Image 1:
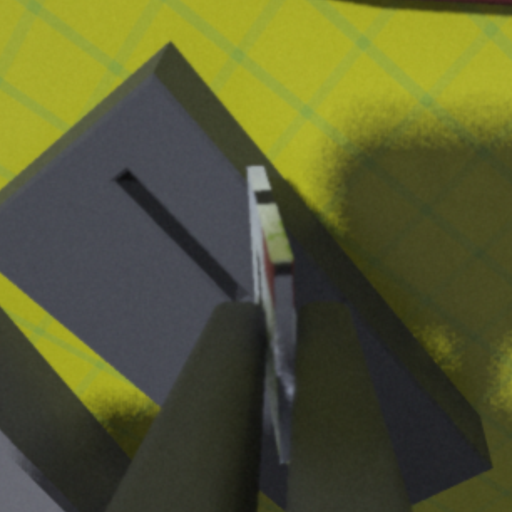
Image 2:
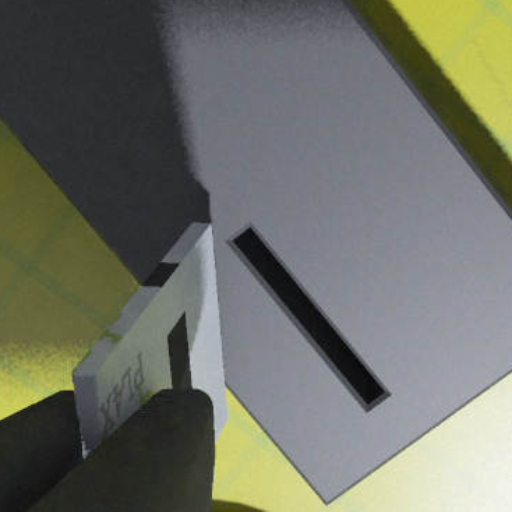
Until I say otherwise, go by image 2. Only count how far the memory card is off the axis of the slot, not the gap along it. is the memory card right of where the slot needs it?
no
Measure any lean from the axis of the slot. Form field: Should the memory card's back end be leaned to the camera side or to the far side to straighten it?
The back end should be leaned 10.9° to the camera side.
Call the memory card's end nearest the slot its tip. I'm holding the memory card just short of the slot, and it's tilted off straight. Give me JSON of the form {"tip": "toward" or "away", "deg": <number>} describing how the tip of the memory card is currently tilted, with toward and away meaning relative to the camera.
{"tip": "toward", "deg": 10.9}
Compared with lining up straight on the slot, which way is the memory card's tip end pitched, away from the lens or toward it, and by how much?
Toward the lens, 10.9°
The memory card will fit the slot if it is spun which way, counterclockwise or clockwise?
counterclockwise
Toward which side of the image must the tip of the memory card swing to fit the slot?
Left
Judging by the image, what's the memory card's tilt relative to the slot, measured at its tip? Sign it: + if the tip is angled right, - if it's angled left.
5.3°
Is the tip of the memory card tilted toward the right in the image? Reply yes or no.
yes
